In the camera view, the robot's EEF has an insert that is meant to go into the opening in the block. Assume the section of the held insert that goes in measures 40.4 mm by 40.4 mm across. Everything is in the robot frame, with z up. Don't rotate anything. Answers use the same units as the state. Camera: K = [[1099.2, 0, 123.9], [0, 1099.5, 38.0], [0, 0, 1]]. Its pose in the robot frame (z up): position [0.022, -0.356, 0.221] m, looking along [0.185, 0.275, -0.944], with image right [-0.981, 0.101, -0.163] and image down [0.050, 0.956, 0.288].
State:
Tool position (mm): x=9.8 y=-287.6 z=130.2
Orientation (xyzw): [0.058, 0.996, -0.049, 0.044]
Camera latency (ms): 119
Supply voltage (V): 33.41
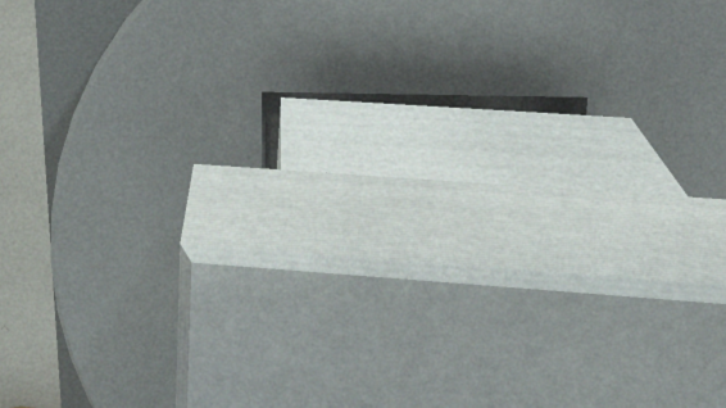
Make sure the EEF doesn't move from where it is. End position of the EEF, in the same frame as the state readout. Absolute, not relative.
x=9.8 y=-287.6 z=130.2
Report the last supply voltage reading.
33.41 V
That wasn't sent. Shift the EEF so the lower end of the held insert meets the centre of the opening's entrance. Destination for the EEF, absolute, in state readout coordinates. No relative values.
x=11.4 y=-284.5 z=119.1
